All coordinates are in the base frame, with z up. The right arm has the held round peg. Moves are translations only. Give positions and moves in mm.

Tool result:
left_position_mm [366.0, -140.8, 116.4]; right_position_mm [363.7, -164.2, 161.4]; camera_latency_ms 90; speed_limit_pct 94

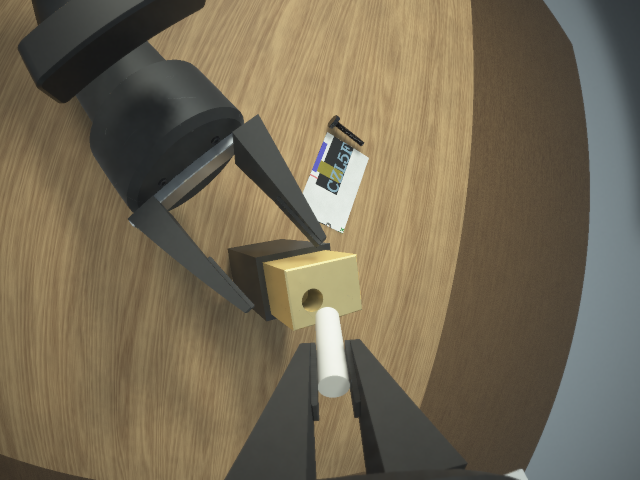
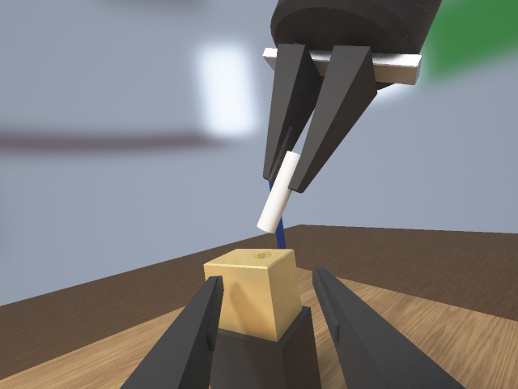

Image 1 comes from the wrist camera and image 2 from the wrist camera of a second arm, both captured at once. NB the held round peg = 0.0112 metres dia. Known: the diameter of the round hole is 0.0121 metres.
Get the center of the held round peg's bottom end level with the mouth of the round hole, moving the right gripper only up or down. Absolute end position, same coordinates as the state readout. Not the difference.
[363.7, -164.2, 147.8]

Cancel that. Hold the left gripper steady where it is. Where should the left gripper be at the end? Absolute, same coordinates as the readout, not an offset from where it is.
[366.0, -140.8, 116.4]

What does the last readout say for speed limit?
94%
